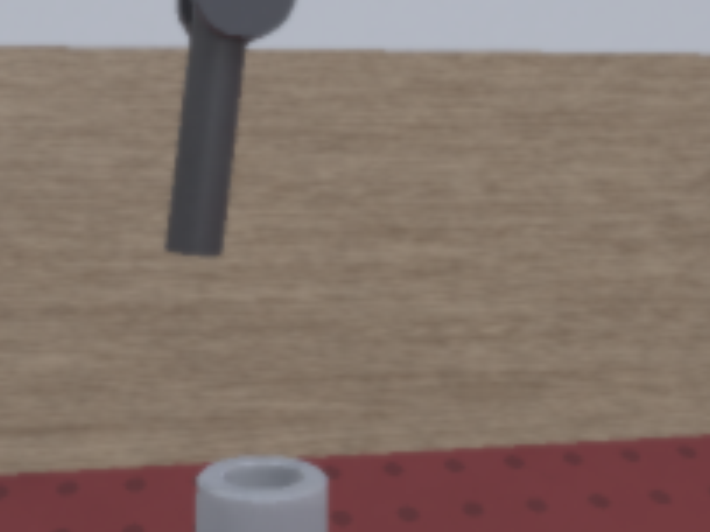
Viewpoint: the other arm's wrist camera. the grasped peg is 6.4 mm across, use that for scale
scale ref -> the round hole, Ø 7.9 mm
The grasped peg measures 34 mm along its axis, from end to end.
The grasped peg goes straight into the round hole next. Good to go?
No. Swing the grasped peg's tail end 5 degrees left and 3 degrees to the far side, pivoting on its leading end. Move the grasped peg 7.9 mm right and 10.3 mm to the near side. Then slide it straight in.
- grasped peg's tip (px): (193, 251)
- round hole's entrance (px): (262, 474)
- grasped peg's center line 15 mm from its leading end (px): (209, 115)
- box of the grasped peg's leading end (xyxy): [164, 246, 222, 256]
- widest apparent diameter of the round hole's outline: 80 px
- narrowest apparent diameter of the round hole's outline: 26 px
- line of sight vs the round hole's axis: 73 degrees
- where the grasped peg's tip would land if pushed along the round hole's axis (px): (186, 444)
